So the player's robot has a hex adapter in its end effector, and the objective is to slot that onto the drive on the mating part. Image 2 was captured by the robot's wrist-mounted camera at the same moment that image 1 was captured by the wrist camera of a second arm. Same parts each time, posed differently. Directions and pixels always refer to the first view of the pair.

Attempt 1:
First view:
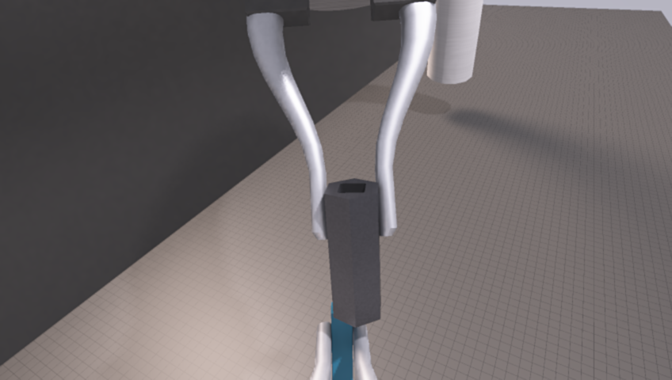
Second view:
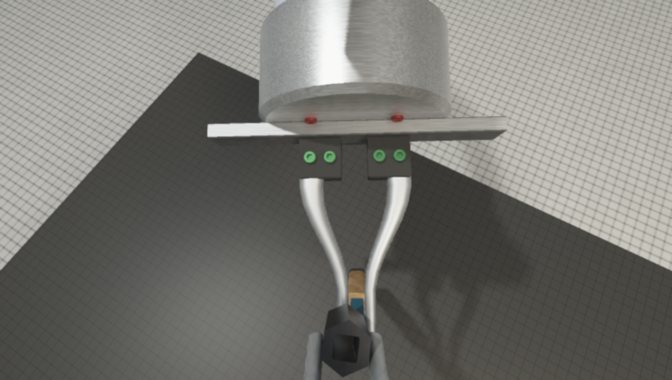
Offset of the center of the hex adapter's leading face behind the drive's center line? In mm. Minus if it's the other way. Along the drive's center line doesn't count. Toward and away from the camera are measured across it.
-6
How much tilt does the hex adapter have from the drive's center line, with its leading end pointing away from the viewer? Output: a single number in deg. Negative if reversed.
6
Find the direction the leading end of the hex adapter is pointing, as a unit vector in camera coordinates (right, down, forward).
[0.06, 0.94, 0.34]
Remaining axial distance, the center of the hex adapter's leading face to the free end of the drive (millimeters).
3 mm

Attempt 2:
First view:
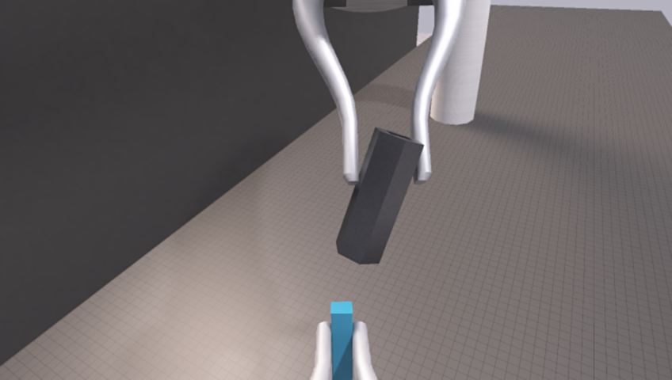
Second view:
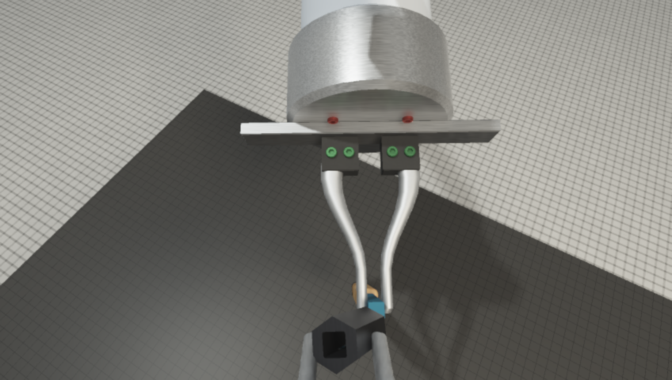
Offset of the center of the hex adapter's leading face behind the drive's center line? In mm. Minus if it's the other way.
4
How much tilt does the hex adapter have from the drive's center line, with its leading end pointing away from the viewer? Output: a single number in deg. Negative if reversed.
1
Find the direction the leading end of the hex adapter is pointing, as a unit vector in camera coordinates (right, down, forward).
[-0.30, 0.92, 0.25]
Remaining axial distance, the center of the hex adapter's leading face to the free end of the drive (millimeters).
16 mm

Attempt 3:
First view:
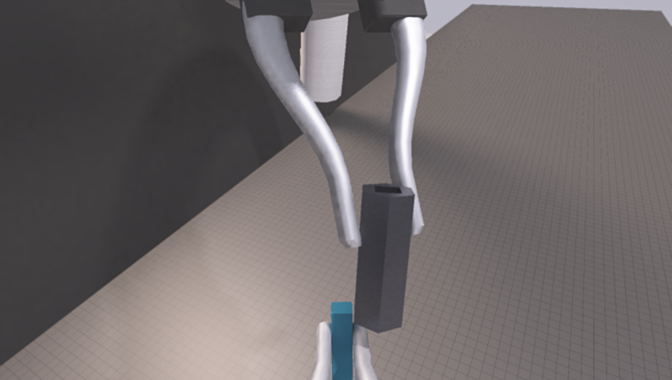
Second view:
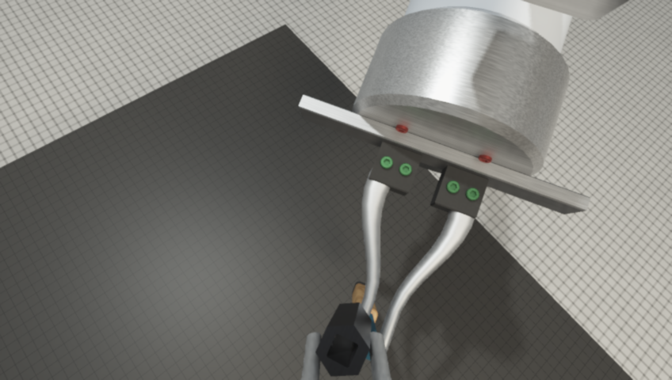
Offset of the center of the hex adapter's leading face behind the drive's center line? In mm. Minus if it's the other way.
-7
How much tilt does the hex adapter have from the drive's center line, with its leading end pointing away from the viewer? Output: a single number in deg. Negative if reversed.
0
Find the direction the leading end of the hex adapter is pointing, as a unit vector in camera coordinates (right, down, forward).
[-0.05, 0.97, 0.24]
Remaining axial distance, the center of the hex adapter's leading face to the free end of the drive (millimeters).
1 mm

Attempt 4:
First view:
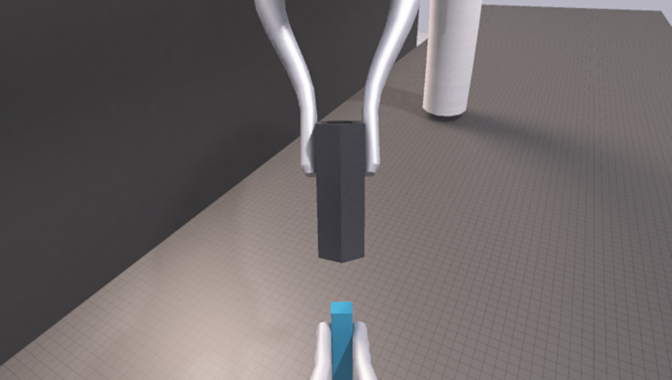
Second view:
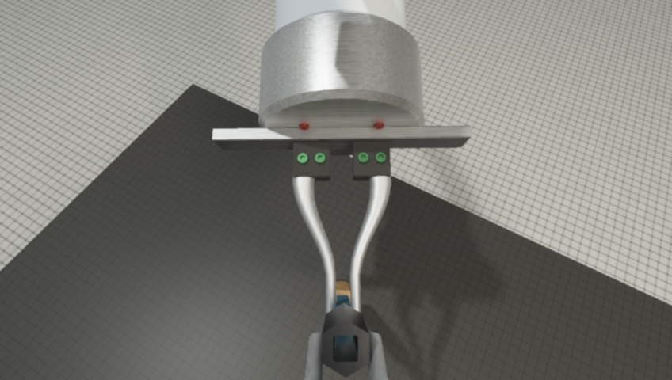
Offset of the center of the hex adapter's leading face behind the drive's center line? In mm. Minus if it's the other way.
0
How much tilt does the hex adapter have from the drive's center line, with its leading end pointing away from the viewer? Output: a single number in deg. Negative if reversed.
0
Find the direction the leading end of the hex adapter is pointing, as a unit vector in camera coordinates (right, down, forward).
[0.01, 0.97, 0.24]
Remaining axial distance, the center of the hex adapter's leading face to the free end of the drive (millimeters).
18 mm

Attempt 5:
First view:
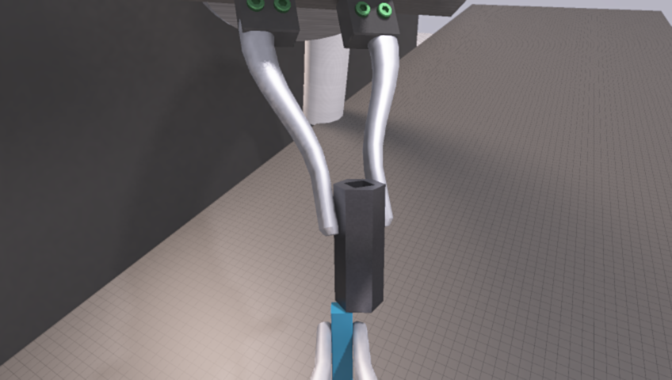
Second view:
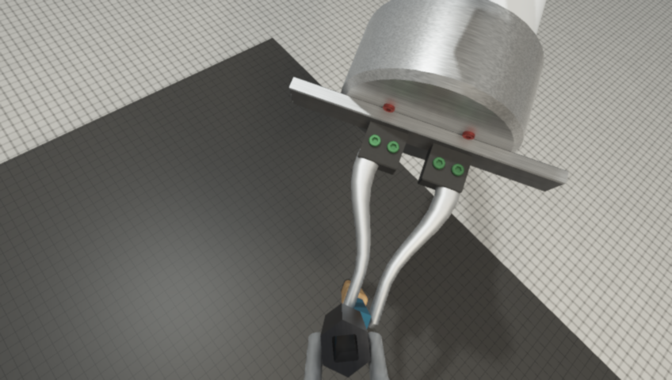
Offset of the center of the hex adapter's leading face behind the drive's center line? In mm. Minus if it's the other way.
3
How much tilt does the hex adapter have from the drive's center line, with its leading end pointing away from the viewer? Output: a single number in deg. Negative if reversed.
0
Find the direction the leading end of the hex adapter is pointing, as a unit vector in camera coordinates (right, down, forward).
[0.01, 0.97, 0.24]
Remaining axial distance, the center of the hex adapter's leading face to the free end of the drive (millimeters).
0 mm

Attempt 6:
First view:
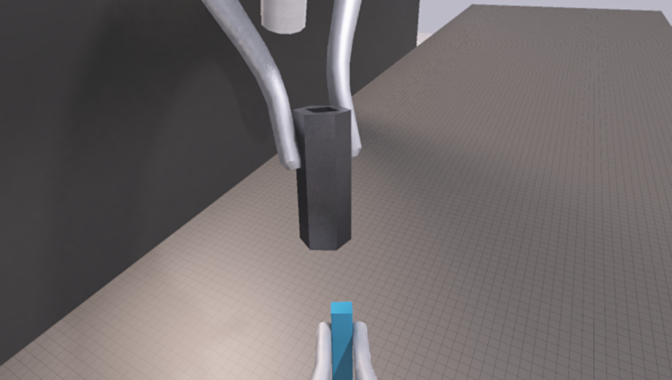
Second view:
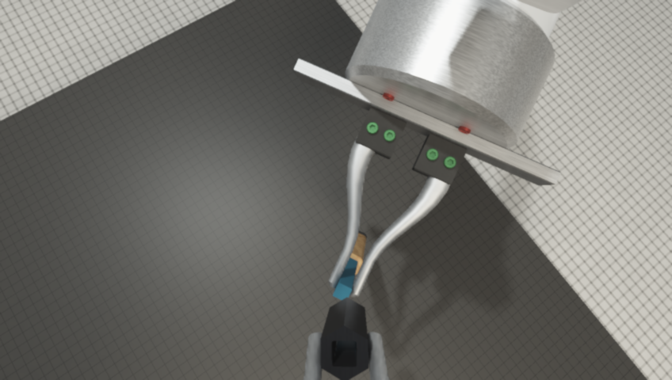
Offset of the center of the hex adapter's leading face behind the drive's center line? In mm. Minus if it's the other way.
1
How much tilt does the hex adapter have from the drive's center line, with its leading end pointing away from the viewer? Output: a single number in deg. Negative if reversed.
7
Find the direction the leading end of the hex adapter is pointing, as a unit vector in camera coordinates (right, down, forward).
[0.02, 0.93, 0.36]
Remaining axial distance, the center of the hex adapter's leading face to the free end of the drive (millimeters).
22 mm
